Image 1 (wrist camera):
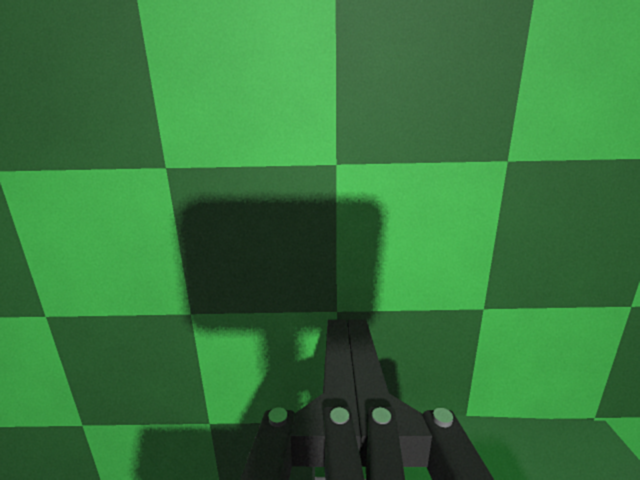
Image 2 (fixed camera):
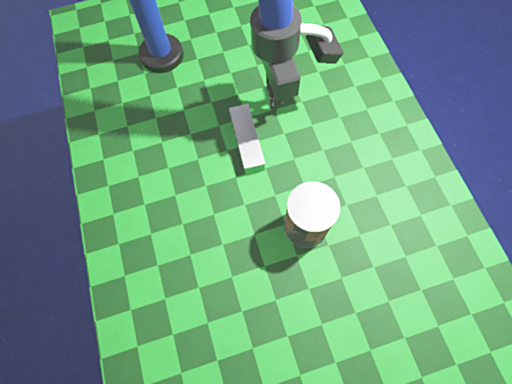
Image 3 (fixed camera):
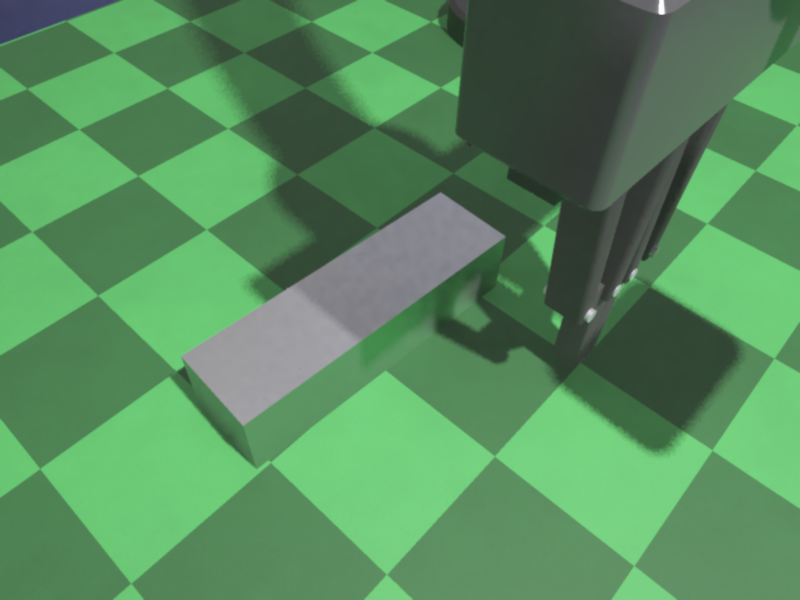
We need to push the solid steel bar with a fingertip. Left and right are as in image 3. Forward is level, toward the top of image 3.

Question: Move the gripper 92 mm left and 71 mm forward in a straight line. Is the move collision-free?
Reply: No
